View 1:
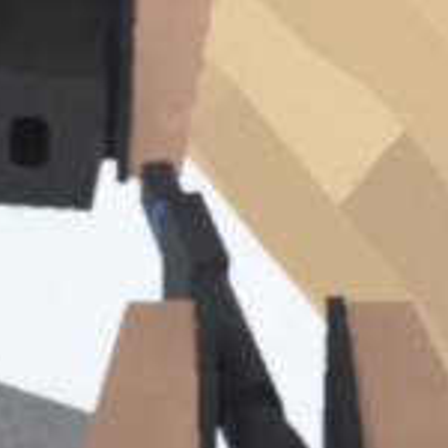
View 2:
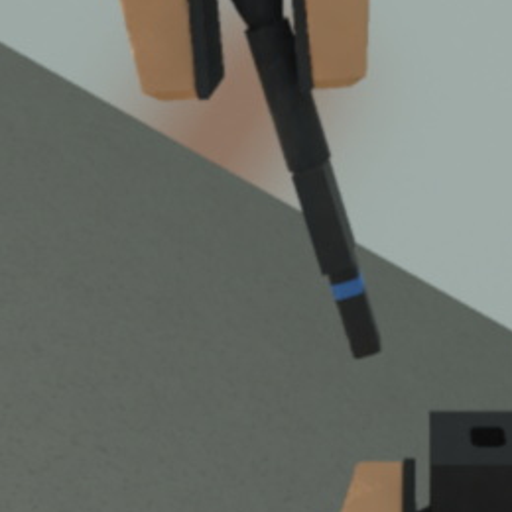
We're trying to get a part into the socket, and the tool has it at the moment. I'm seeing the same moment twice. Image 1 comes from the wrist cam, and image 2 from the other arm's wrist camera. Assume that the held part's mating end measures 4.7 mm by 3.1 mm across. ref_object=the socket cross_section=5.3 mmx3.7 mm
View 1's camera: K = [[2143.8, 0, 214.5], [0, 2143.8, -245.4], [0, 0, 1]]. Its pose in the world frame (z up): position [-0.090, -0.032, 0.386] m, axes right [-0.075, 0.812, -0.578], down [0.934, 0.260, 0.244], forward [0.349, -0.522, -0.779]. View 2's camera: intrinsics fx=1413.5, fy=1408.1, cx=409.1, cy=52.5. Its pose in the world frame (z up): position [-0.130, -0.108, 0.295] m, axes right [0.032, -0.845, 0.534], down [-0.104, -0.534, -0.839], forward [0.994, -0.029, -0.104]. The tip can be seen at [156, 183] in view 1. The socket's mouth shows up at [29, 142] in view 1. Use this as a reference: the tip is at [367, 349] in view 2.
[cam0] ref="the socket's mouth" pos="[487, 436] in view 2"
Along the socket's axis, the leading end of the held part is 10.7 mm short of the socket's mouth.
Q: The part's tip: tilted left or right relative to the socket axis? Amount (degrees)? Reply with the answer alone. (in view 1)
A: left, 16.3°

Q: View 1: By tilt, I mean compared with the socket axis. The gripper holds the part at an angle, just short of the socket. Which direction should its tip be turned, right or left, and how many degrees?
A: Right, 16.3 degrees

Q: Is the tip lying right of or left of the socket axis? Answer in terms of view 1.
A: right

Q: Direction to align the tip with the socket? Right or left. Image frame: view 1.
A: left

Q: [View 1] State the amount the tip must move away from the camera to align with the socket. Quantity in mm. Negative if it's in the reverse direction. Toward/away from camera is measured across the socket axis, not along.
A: +4.7

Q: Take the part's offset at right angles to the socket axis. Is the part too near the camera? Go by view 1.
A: Yes
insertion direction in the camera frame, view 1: [0.05, -0.31, 0.95]
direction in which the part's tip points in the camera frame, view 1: [-0.23, -0.32, 0.92]
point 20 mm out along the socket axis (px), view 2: [489, 255]
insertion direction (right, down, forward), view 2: [0.00, 0.99, 0.14]
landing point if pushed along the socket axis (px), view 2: [368, 447]
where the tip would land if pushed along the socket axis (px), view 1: [165, 125]

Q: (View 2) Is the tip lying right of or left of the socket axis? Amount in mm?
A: left, 12.6 mm
